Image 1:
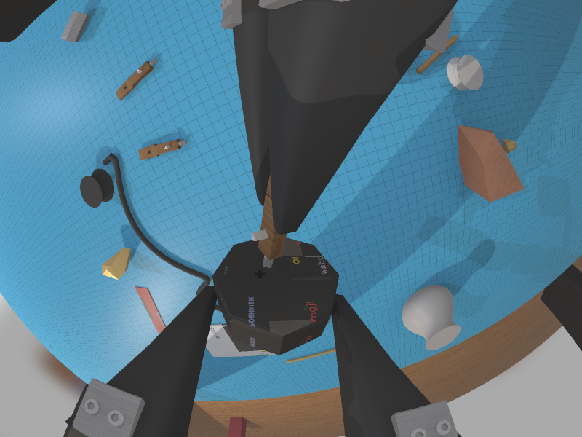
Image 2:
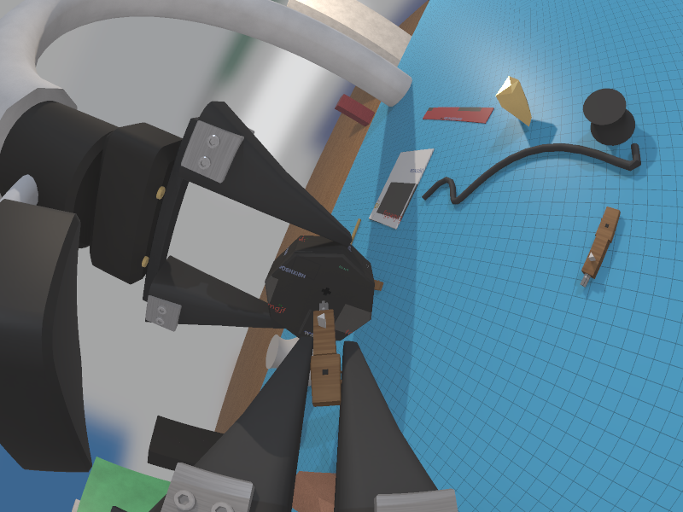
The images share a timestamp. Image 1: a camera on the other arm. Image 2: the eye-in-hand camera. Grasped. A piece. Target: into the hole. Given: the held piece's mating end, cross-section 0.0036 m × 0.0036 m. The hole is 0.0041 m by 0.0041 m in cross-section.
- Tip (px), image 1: [267, 265]
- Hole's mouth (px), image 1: [259, 274]
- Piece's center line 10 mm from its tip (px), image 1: [271, 244]
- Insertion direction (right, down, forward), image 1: [-0.11, 0.80, 0.59]
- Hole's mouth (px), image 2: [326, 291]
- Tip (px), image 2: [323, 303]
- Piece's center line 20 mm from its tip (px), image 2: [324, 340]
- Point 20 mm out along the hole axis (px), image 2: [324, 321]
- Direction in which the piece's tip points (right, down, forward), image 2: [-0.06, -0.56, 0.83]
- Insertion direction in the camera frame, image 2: [0.00, -0.45, 0.89]
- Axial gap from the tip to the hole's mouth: 5.1 mm
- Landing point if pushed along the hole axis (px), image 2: [324, 296]
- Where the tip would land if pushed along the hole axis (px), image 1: [267, 273]

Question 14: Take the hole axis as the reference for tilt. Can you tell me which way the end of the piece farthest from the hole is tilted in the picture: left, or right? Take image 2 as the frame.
Right

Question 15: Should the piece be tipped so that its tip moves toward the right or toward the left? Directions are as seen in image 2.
Its tip should move toward the right.

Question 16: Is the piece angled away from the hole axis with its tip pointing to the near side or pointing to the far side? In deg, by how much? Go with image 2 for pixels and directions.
7° to the near side

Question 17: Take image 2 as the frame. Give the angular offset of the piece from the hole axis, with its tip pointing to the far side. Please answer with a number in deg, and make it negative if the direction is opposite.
-7

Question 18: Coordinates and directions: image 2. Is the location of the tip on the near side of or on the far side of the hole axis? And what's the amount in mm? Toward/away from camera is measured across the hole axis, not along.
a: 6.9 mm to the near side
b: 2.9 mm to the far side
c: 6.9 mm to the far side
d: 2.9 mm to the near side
b

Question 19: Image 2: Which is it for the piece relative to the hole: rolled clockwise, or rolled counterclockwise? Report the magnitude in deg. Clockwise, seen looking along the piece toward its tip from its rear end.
Can't tell exactly from this view: somewhere between 24° counterclockwise and 52° counterclockwise. I'd look again from closer, or from another side.

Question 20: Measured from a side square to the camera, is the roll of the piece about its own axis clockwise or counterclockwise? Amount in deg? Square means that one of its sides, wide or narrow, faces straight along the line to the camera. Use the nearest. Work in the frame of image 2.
Hard to tell from this view: somewhere between 22° clockwise and 12° counterclockwise. A closer look or another angle would help.

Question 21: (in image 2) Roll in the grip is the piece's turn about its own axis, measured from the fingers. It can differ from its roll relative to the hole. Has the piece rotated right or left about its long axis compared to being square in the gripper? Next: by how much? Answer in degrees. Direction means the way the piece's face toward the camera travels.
Can't tell exactly from this view: probably between 16° left and 13° right. I'd look again from closer, or from another side.

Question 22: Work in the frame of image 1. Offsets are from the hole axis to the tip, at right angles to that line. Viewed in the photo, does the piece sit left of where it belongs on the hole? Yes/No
No

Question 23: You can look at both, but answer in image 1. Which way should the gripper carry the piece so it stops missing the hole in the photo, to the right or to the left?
It should carry it to the left.
